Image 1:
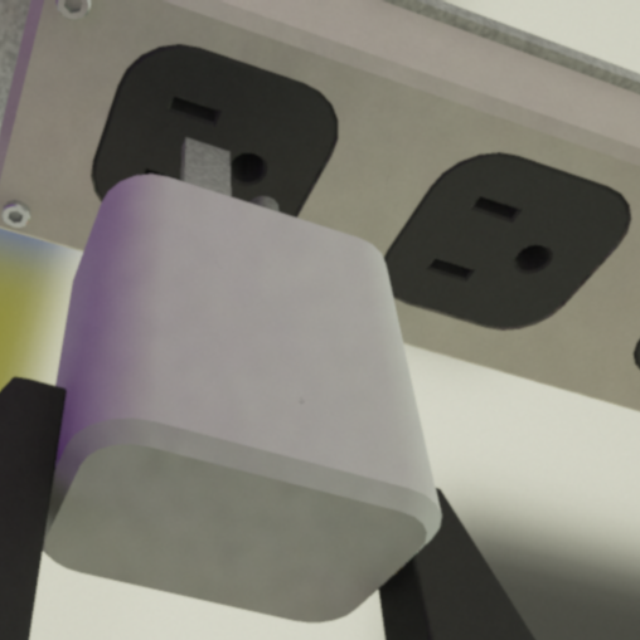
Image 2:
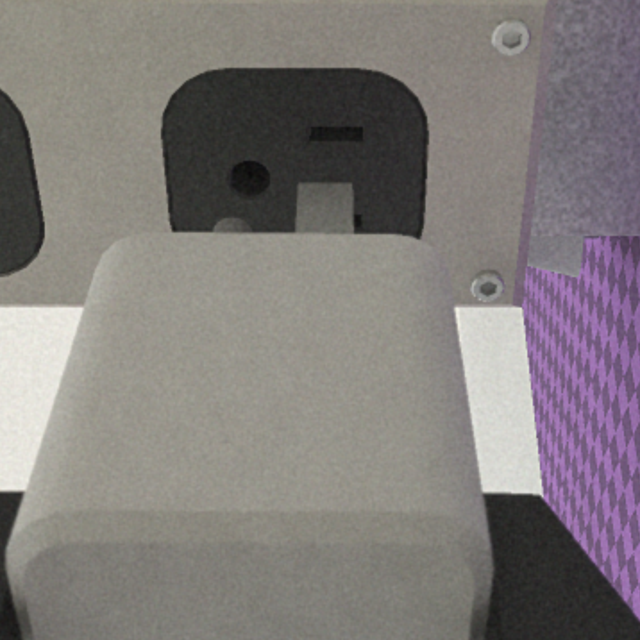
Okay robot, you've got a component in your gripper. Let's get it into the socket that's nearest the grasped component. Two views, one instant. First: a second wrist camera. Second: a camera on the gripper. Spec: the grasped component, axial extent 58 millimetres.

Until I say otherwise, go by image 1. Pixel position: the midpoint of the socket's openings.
(211, 157)
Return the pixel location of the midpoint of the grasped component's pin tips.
(223, 196)
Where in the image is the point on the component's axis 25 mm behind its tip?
(225, 314)
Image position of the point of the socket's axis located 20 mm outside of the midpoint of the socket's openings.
(211, 238)
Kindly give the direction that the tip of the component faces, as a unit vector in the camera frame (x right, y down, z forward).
[0.06, -0.72, 0.69]
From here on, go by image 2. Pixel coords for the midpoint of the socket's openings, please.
(296, 179)
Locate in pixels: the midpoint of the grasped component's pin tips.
(282, 232)
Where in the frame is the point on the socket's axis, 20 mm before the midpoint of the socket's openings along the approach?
(290, 269)
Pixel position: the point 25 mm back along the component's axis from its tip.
(272, 365)
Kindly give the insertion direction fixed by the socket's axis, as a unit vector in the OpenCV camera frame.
[-0.01, -0.55, 0.83]
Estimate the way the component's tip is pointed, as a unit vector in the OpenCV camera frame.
[-0.01, -0.55, 0.83]
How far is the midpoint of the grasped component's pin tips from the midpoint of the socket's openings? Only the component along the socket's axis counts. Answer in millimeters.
10.8 mm
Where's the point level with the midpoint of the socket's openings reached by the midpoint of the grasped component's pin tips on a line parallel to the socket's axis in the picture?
(285, 186)
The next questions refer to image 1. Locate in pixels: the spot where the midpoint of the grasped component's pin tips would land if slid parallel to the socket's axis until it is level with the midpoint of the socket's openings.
(222, 154)
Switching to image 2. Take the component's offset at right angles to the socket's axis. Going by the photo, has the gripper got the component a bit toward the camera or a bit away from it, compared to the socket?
A bit away from the camera, 1.1 mm.
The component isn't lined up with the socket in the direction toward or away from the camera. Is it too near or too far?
Too far
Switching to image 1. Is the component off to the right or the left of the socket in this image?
The right
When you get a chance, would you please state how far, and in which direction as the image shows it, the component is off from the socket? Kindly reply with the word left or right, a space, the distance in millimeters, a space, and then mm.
right 1.6 mm
